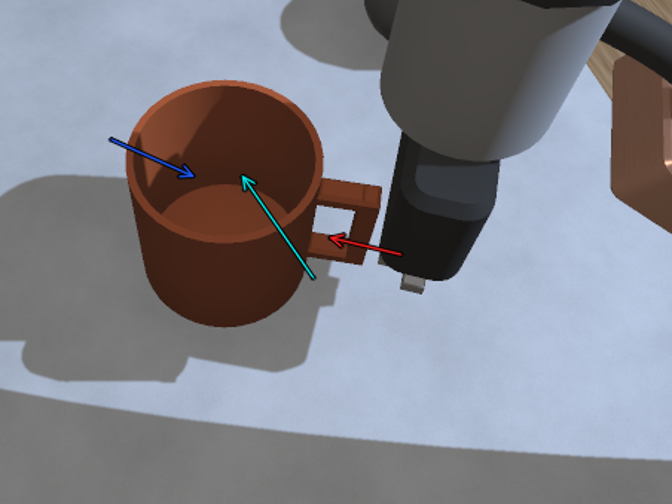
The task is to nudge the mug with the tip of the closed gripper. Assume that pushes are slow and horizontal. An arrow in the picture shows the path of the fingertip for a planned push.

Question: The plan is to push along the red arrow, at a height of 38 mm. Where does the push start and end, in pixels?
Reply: From [401, 254] to [331, 237]

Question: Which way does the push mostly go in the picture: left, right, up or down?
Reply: left

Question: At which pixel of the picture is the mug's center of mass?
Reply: [236, 217]

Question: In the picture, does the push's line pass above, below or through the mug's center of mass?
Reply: Through it

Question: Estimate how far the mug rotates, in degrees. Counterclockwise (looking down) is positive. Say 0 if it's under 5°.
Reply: 0
